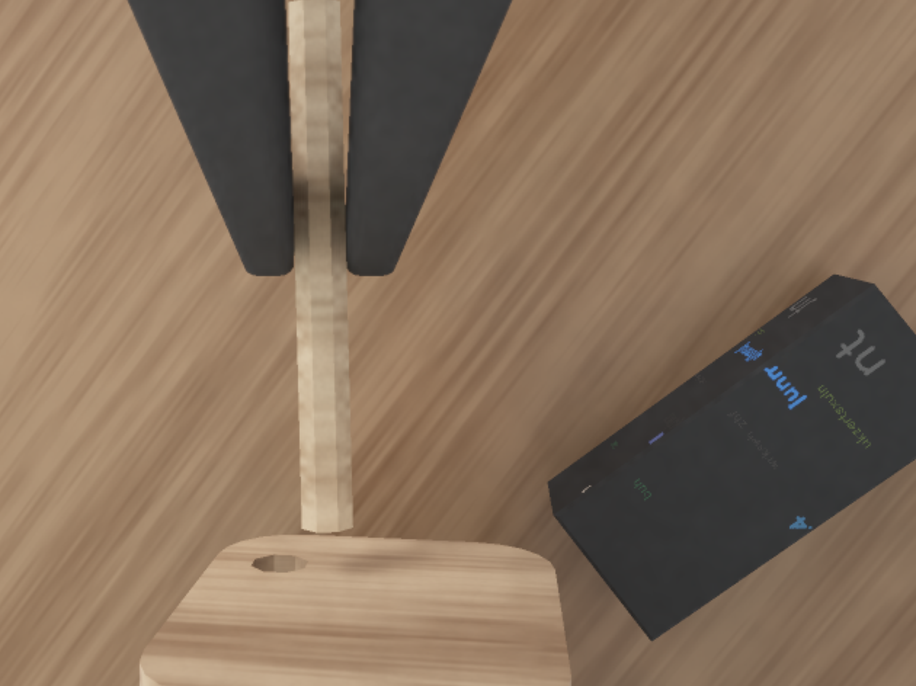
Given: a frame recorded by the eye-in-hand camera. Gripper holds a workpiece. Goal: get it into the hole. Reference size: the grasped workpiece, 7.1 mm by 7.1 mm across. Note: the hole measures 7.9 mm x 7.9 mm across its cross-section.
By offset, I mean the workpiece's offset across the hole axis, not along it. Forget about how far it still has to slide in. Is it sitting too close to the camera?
Yes
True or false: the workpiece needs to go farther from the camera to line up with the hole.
True
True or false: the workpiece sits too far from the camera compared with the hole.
False
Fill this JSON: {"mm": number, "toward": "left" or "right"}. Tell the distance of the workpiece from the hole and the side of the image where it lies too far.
{"mm": 6.8, "toward": "right"}
